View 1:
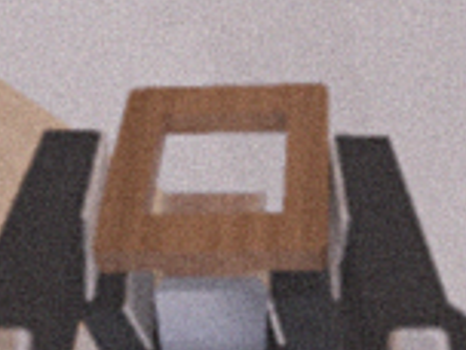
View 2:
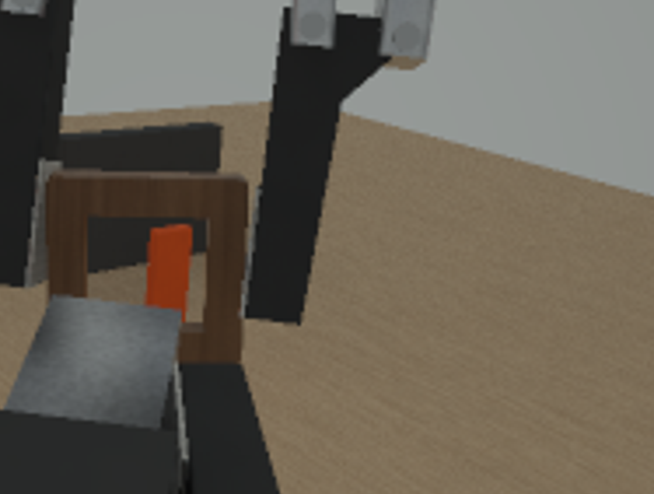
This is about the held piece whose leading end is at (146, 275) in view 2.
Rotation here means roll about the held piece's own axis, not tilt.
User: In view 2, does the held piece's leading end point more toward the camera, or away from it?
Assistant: Toward
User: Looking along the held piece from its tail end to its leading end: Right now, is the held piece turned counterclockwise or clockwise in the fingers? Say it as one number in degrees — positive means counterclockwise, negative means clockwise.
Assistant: -4
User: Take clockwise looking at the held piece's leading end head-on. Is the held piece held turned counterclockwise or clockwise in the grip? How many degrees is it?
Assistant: Counterclockwise, 4°
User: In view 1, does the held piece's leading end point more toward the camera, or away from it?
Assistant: Away
